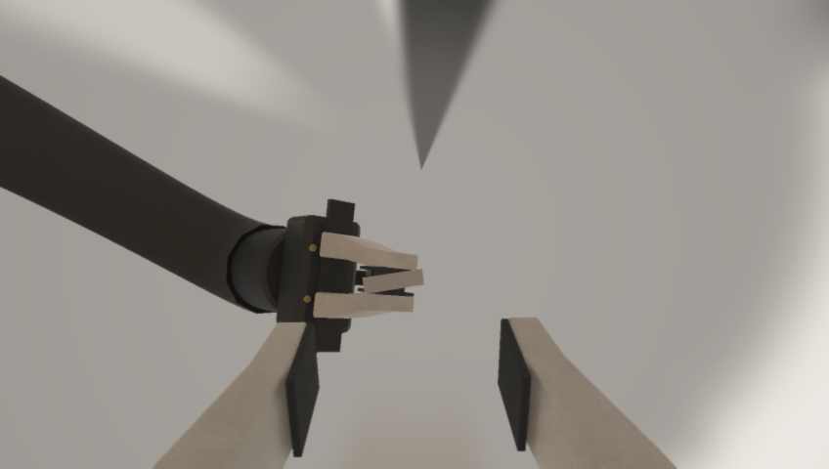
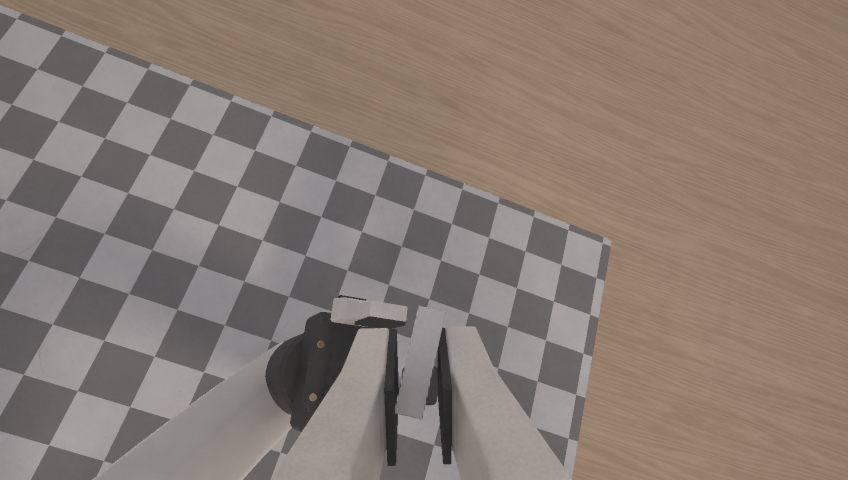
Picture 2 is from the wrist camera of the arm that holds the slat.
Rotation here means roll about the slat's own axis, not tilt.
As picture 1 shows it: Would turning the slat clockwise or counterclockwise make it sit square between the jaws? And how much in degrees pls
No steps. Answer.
clockwise, 14 degrees
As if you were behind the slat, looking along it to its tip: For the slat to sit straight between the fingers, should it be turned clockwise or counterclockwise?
counterclockwise
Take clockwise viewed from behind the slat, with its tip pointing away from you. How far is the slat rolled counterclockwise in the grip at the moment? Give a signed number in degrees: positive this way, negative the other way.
-14
